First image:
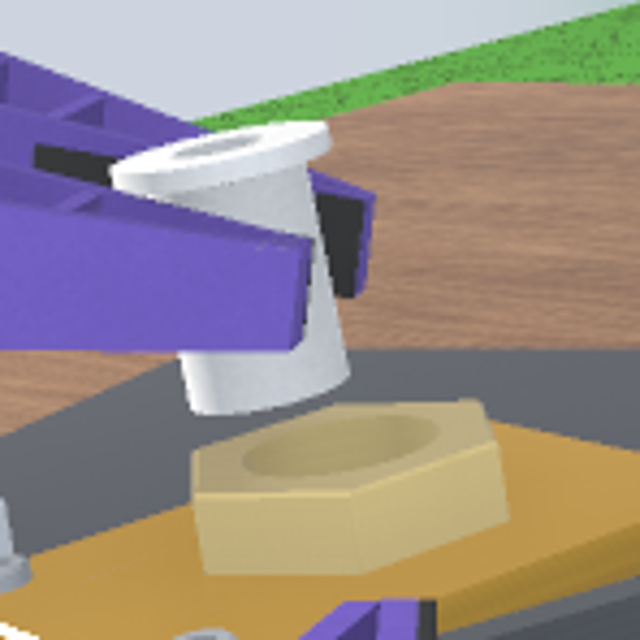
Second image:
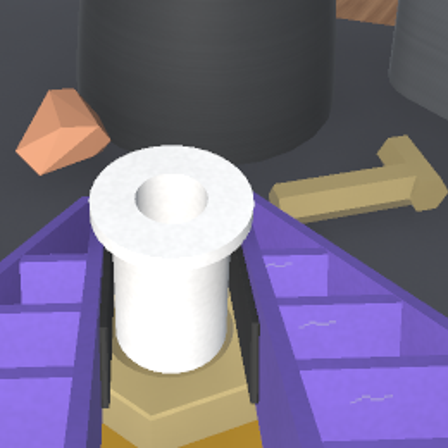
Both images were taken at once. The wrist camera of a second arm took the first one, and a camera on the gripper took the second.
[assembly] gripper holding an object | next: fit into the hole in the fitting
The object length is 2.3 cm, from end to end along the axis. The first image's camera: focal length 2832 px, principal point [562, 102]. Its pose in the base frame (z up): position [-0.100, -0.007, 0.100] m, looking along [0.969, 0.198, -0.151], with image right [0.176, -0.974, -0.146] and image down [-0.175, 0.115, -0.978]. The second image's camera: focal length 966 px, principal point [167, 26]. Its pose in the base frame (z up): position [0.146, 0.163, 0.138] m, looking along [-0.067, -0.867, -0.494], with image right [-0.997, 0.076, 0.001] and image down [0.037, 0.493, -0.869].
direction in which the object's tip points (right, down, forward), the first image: [0.19, 0.97, 0.14]
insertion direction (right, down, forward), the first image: [0.15, 0.98, 0.15]
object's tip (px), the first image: [270, 390]
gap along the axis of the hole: 6 mm
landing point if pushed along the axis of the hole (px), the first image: [280, 450]
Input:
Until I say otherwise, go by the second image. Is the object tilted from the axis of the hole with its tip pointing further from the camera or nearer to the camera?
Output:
further
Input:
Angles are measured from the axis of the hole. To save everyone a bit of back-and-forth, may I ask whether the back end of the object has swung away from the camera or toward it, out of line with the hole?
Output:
Toward
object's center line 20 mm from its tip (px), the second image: [171, 214]
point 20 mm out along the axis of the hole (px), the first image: [305, 230]
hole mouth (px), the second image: [168, 325]
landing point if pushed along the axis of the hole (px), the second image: [170, 357]
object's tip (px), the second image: [171, 327]
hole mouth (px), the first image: [341, 445]
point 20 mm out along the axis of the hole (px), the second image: [168, 214]
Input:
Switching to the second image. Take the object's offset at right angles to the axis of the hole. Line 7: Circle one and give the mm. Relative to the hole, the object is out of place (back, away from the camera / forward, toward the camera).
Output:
Forward, toward the camera, 6 mm
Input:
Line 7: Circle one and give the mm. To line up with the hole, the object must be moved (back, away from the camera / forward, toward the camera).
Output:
Back, away from the camera, 6 mm
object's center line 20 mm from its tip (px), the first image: [225, 175]
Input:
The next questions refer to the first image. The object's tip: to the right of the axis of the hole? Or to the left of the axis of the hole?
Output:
left
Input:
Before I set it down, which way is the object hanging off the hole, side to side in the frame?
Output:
Left
